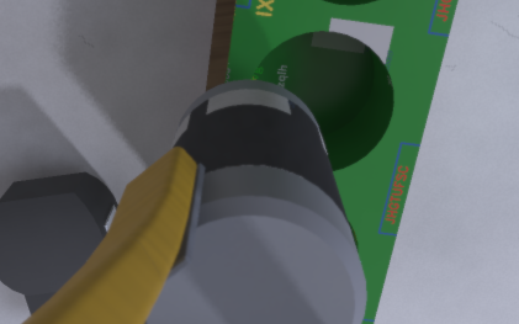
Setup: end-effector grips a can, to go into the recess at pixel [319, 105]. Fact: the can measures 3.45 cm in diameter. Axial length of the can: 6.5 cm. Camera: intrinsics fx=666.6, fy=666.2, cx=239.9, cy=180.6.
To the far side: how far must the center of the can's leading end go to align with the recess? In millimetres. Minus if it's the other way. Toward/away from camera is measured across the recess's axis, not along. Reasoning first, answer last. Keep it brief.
Leading end at (247, 149), recess at (319, 105)
Gap along the axis ≈ 9.7 mm
Pushed straight in, it lands at (247, 135)
Its miss has a component of 17.2 px to the far side
Scale that way ≈ 3.88 px/mm
Offset = 17.2 / 3.88 = 4.4 mm
Answer: -4.4
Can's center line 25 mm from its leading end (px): (248, 193)
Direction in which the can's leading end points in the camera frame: [0.01, -0.40, 0.92]
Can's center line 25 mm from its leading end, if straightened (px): (248, 193)
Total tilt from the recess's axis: 0°
